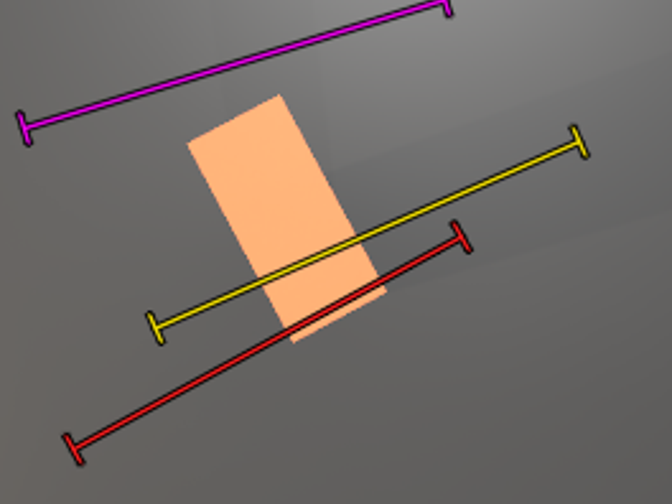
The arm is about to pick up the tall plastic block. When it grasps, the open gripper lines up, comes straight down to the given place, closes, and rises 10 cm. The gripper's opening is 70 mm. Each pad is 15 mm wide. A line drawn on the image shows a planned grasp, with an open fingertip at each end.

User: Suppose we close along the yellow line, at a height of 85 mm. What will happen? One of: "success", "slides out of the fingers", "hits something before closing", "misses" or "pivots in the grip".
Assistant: success
